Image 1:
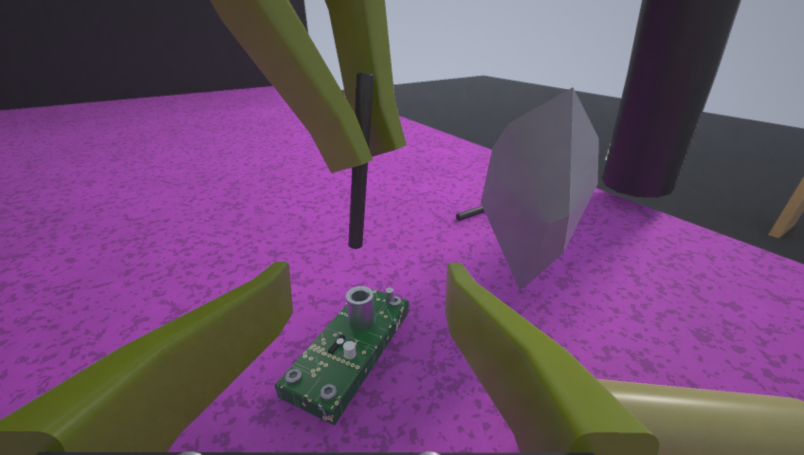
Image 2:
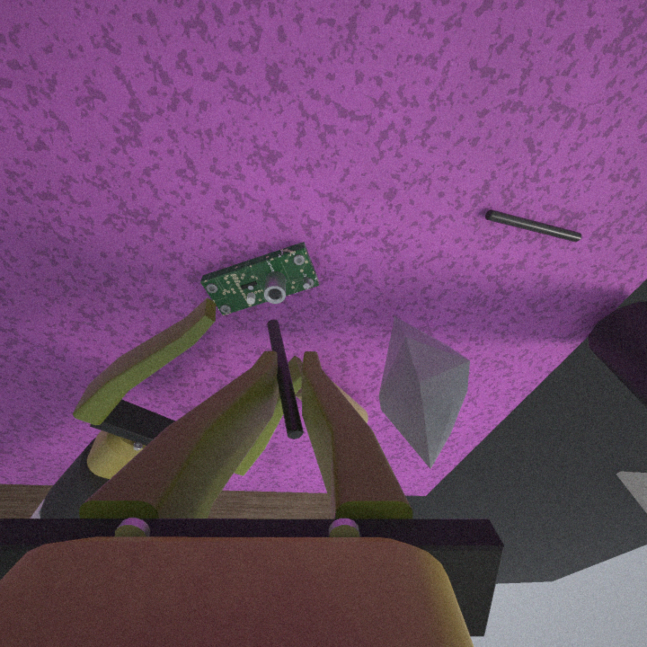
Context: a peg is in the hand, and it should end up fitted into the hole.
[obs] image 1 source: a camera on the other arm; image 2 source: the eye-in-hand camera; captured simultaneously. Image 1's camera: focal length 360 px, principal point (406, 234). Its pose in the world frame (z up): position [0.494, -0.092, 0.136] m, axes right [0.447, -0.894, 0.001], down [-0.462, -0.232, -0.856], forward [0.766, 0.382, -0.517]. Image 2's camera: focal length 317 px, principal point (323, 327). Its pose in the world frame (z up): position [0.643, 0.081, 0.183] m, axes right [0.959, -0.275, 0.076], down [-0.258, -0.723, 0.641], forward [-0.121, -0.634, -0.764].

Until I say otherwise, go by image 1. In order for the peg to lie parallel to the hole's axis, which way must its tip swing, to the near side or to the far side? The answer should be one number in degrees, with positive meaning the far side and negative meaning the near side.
+7
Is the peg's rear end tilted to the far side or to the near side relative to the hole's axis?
far side
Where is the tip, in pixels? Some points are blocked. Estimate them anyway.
(355, 246)
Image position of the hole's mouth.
(359, 294)
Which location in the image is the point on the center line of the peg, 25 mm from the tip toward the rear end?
(358, 189)
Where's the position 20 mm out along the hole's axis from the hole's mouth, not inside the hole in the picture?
(356, 259)
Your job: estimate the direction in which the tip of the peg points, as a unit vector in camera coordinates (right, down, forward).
[-0.11, 0.91, 0.40]
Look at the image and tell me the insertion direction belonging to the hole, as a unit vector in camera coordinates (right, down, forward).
[0.00, 0.86, 0.52]
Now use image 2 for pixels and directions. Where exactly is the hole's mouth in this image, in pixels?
(274, 295)
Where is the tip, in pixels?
(272, 323)
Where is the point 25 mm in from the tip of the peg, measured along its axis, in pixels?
(279, 355)
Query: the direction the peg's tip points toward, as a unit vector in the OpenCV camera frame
[-0.24, -0.61, 0.75]
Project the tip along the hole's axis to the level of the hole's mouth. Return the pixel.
(274, 294)
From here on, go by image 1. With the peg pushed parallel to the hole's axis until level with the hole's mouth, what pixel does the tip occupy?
(359, 294)
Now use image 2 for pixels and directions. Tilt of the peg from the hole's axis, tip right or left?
left
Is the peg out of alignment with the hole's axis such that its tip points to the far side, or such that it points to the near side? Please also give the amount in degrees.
2° to the far side
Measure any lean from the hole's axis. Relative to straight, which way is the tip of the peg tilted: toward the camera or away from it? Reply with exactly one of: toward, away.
away
